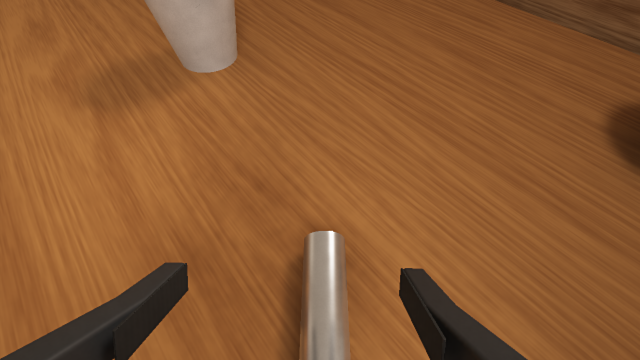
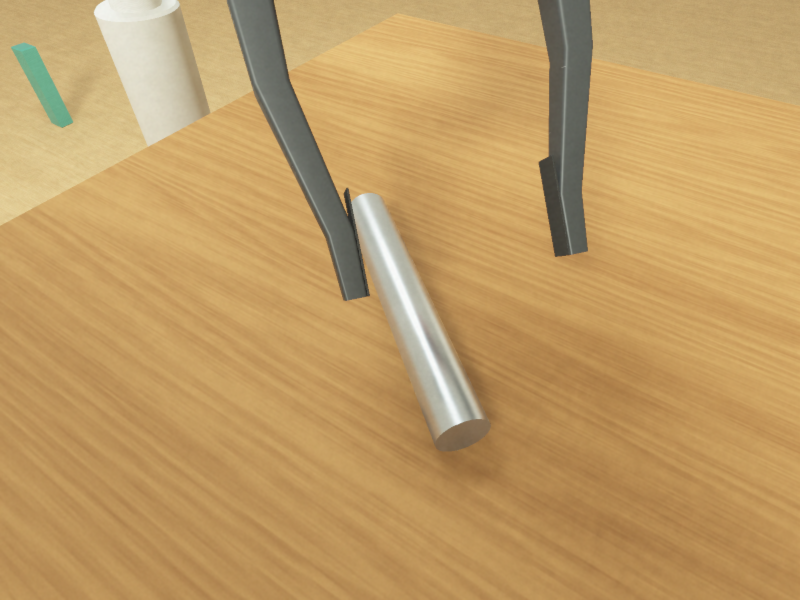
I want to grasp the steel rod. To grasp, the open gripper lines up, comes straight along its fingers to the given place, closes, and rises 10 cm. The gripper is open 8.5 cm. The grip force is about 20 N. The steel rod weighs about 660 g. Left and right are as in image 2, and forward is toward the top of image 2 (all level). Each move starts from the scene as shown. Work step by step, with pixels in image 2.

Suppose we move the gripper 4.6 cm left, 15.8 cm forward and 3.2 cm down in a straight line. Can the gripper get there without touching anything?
Path of the gripper's tip: (468, 275) to (372, 143)
Height above the table: 6.6 cm to 3.4 cm
Nothing is in the way.
Answer: Yes

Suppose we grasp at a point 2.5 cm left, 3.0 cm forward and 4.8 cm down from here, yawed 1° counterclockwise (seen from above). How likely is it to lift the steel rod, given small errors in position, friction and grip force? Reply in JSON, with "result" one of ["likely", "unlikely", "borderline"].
Open fingertips: (325, 316) and (480, 282)
Their height above the table: 1.8 cm
Way in: clear.
The fingers overlap it by 1.6 cm from their tips.
Width at the pads: 2.5 cm
Once gripped, the pads press on it about 5° from head-on.
Weight: about 660 g
Center of mass: (405, 300)
The pads can hold that.
Answer: {"result": "likely"}
